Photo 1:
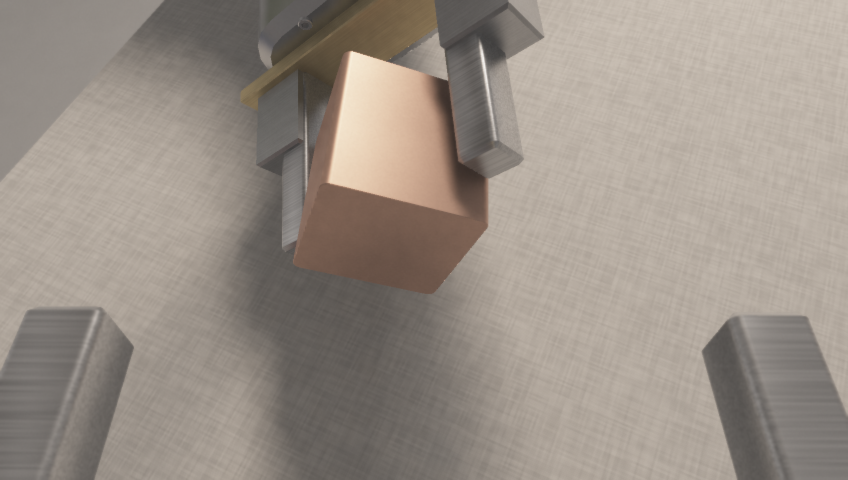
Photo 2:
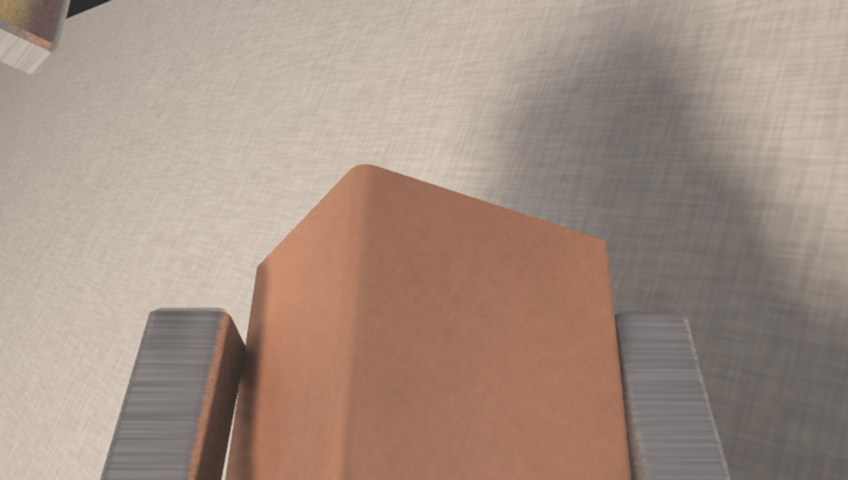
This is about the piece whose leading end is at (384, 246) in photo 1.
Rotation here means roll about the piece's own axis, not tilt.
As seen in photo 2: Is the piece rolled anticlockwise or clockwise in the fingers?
Clockwise
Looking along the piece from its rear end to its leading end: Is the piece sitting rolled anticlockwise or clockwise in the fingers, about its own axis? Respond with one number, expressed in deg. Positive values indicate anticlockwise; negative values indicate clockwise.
-30
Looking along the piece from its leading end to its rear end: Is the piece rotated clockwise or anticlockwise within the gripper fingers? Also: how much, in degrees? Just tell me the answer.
30° anticlockwise
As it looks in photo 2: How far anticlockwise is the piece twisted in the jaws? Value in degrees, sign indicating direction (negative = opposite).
-30
